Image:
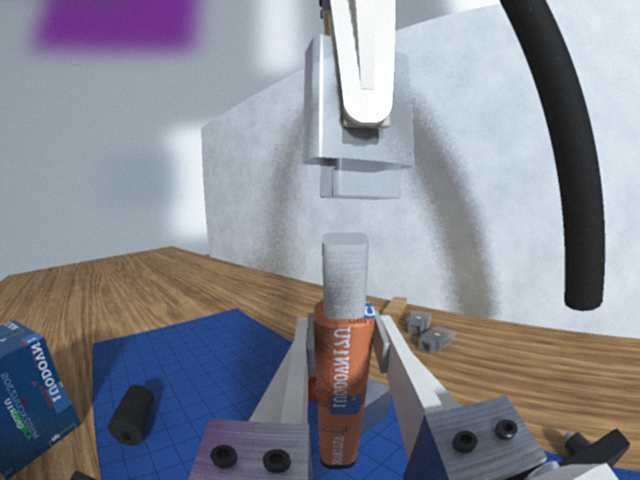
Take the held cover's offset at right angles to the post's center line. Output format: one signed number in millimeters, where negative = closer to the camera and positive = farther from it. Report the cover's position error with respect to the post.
2
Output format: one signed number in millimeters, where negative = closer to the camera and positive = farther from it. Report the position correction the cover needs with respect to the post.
-2
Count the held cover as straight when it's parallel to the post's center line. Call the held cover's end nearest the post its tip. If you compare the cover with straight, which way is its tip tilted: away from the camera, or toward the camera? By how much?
Toward the camera, 17 degrees
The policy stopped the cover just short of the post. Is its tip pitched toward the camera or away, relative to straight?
Its tip is pitched toward the camera.
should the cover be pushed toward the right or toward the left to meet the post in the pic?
toward the left
